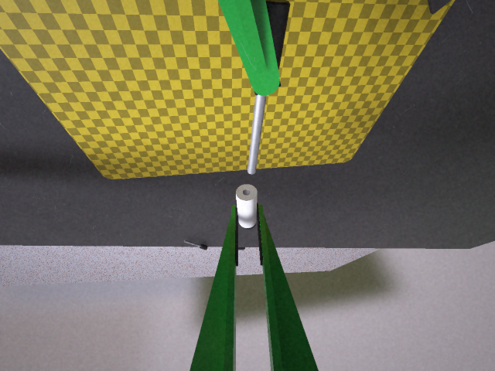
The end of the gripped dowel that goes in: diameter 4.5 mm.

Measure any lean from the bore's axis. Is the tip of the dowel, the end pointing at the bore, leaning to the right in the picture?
No
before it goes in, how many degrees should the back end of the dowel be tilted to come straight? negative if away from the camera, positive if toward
+3°
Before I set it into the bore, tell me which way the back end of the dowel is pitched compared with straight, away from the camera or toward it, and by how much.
Away from the camera by 3°
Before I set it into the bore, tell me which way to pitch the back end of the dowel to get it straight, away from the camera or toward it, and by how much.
Toward the camera by 3°
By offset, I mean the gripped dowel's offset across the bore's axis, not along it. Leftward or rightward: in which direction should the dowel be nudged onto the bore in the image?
Leftward
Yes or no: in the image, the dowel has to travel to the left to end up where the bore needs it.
Yes
